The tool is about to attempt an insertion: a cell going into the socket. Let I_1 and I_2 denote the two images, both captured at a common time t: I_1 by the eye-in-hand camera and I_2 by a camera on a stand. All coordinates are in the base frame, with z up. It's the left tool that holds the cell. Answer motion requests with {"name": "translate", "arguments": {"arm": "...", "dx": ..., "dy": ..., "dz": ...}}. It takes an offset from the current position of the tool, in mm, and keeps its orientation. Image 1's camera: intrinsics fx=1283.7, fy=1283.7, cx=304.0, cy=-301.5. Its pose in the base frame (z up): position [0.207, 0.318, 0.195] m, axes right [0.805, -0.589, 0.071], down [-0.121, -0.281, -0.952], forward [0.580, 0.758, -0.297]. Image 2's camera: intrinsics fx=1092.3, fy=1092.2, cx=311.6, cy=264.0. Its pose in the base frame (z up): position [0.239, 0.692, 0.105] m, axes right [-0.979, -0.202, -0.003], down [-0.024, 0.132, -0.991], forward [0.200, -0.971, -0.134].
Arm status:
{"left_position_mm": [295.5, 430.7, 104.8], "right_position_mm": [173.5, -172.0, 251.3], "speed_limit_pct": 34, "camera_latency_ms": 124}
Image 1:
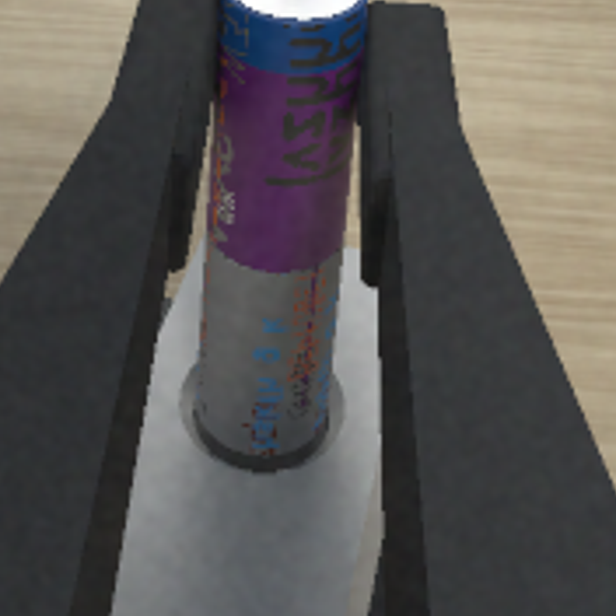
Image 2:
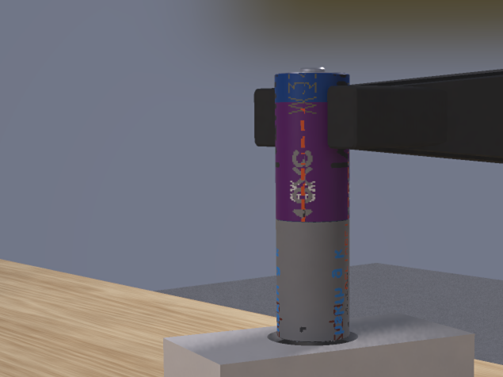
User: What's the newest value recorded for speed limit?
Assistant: 34%
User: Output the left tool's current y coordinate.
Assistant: 430.7
